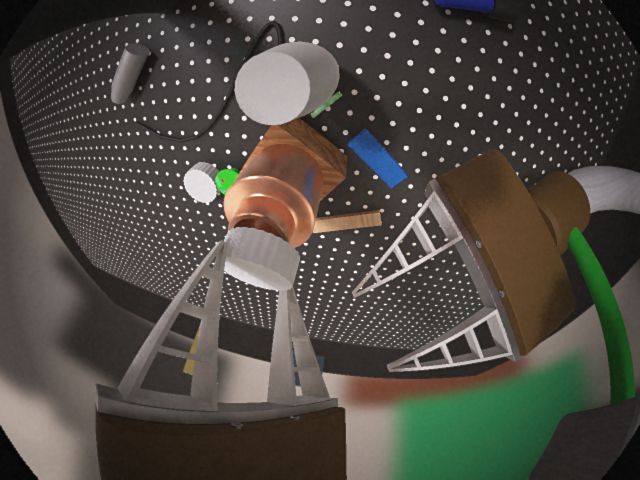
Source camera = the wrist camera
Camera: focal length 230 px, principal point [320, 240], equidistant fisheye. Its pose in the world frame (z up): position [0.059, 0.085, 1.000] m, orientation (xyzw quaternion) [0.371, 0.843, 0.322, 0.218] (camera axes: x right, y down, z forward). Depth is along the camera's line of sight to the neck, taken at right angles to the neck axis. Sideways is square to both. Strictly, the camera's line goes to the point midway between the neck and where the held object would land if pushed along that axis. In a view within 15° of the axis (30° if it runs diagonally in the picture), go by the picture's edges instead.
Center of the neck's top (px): [257, 239]
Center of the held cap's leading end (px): [262, 248]
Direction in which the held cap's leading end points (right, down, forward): [0.21, -0.85, 0.48]
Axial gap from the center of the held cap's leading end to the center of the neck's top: 6.4 mm
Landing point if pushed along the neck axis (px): [265, 240]
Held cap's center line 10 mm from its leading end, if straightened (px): [257, 261]

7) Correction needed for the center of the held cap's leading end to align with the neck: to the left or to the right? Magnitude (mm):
5.2 mm left

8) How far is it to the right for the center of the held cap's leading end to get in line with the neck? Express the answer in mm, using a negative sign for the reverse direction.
-5.2

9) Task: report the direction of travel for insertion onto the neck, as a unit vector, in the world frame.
[0.00, 0.00, -1.00]

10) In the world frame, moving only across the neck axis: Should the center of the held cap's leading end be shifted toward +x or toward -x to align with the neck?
+x

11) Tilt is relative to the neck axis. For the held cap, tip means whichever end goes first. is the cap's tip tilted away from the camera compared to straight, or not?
no

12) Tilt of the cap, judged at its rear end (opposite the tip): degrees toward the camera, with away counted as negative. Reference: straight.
-16°

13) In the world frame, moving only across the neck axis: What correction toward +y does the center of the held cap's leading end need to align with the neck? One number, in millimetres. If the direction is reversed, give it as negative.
-4.7

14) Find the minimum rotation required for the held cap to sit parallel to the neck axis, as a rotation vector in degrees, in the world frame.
[6, -15, 0]
